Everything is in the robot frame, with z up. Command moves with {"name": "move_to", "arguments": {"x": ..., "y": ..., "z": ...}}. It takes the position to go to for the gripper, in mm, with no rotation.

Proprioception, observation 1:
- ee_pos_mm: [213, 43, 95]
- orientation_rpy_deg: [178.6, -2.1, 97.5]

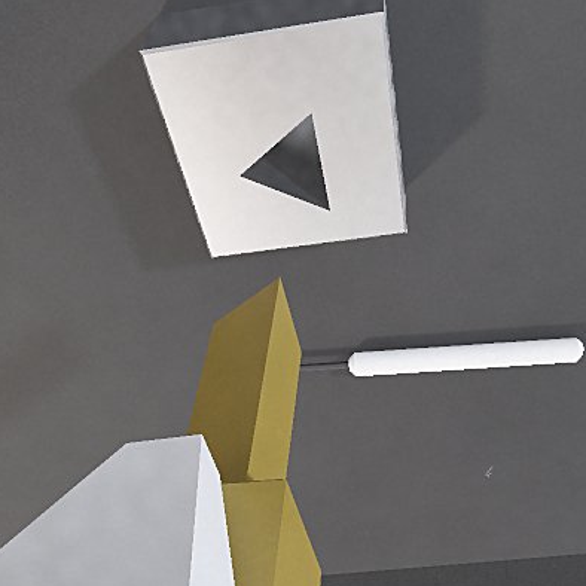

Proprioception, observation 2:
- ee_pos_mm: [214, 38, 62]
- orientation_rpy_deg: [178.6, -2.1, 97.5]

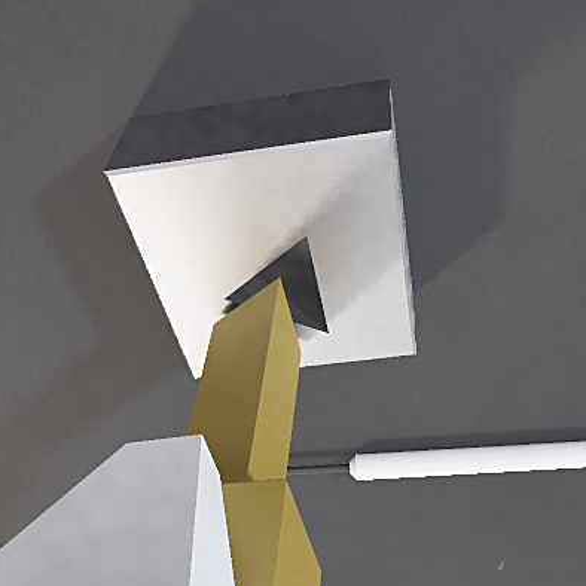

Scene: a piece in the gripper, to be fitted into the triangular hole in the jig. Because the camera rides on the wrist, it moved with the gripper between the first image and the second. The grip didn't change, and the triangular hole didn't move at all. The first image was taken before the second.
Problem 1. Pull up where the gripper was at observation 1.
[213, 43, 95]

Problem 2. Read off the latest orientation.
[178.6, -2.1, 97.5]

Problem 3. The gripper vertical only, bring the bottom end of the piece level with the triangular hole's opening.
{"name": "move_to", "arguments": {"x": 214, "y": 38, "z": 60}}
